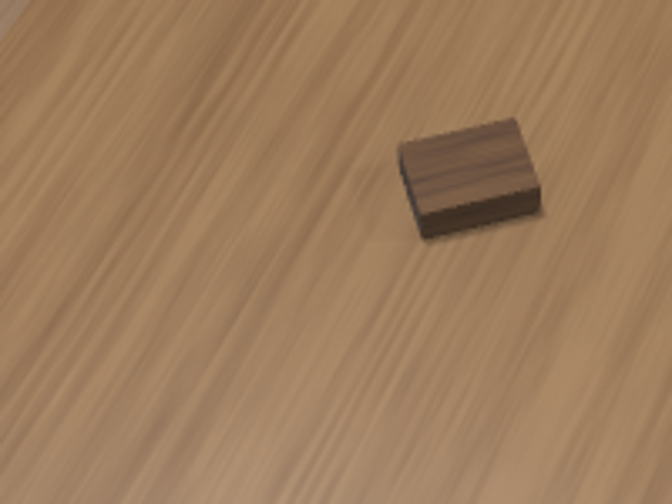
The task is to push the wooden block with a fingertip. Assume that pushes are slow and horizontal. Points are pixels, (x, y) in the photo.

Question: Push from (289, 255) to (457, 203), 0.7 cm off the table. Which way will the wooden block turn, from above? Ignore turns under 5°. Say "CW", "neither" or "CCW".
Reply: CCW
